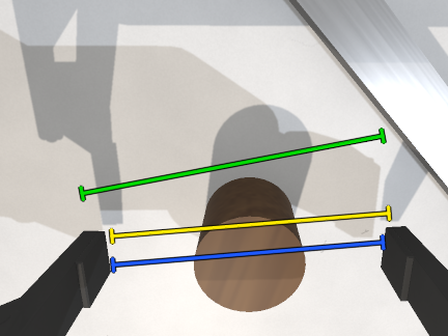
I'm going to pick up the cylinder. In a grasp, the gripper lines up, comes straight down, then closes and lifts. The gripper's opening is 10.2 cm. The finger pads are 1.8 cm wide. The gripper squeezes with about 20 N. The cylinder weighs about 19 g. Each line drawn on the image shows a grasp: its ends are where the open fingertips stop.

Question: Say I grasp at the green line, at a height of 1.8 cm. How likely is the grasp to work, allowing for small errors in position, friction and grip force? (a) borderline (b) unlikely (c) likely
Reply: b
